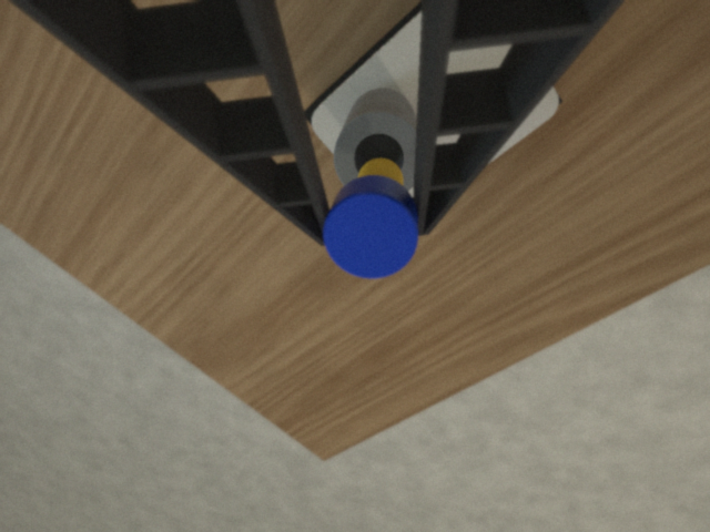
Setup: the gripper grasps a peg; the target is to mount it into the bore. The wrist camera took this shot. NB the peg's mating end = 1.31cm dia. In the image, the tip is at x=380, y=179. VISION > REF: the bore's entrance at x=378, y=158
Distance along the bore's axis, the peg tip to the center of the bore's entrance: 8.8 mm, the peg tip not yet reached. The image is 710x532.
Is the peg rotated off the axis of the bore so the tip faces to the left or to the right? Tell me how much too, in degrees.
2.1 degrees right
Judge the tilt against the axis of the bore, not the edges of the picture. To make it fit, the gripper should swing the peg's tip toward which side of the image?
Left
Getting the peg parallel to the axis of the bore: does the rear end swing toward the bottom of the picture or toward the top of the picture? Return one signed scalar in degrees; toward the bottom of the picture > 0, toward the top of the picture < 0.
-0.5
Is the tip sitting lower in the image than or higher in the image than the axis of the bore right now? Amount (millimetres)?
3.9 mm lower
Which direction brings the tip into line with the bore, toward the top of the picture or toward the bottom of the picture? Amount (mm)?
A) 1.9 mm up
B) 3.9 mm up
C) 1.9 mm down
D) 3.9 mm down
B
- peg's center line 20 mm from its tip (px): x=376, y=203
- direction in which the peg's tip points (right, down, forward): [0.10, -0.47, 0.88]
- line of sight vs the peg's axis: 17.3 degrees
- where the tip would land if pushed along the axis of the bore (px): x=381, y=171
